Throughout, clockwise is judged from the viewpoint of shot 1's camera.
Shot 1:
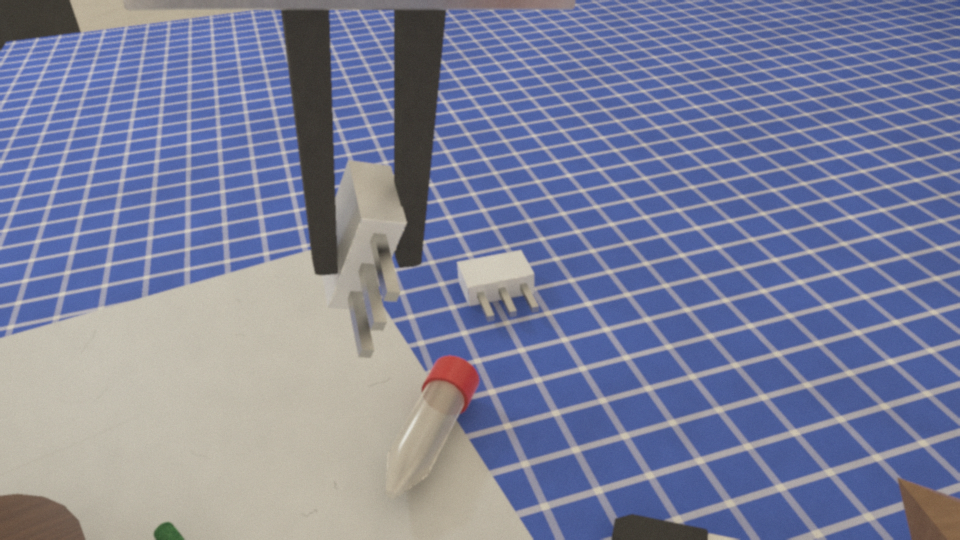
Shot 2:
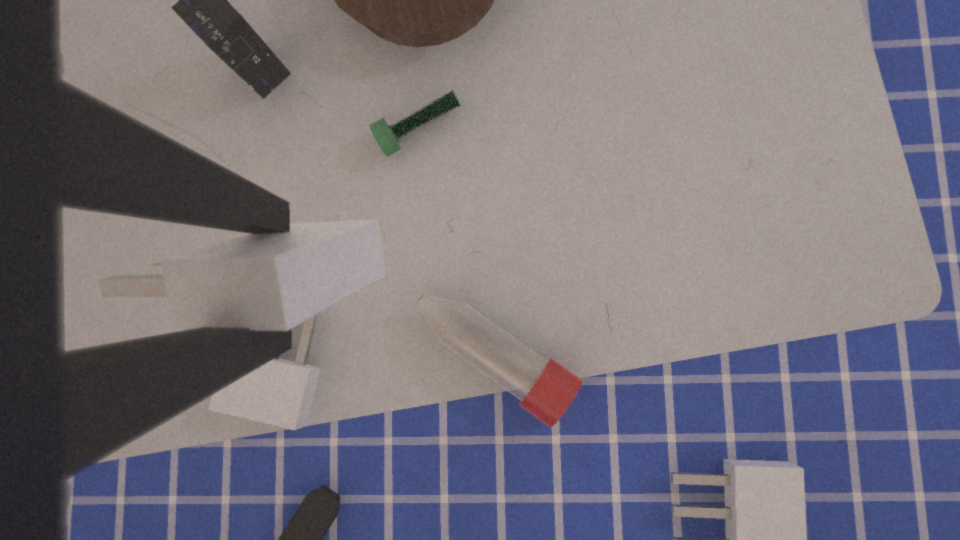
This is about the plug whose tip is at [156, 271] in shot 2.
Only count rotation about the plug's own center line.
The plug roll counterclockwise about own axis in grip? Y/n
no
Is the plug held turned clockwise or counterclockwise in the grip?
clockwise
